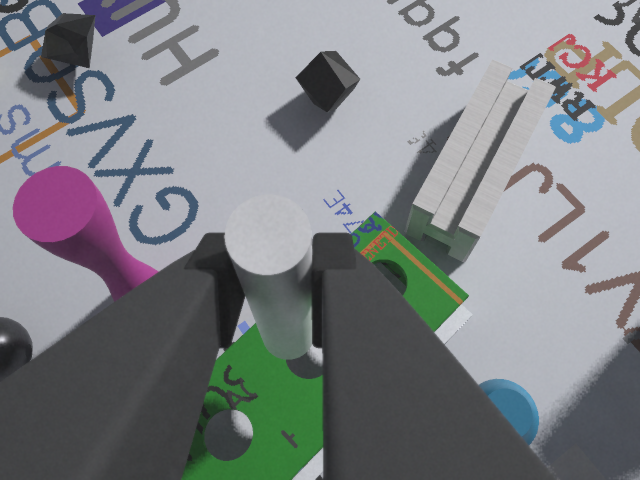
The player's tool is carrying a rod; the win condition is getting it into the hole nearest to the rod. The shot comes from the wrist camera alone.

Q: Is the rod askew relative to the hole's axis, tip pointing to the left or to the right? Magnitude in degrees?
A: left, 1°
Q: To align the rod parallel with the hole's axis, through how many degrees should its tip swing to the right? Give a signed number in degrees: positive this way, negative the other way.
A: +1
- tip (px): (288, 333)
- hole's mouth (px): (309, 354)
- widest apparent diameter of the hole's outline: 49 px
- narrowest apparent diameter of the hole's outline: 48 px
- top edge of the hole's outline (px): (309, 330)
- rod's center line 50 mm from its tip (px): (277, 279)
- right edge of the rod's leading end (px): (314, 333)
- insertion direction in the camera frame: [0.01, 0.36, 0.93]
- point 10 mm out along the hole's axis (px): (308, 348)
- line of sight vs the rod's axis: 13°
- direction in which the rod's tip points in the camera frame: [0.00, 0.36, 0.93]
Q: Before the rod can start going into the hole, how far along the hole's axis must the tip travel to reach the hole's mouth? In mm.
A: Unclear when looking along the axis: roughly 20 to 42 mm. A side view would settle it.
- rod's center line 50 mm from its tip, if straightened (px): (273, 279)
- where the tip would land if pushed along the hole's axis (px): (293, 353)
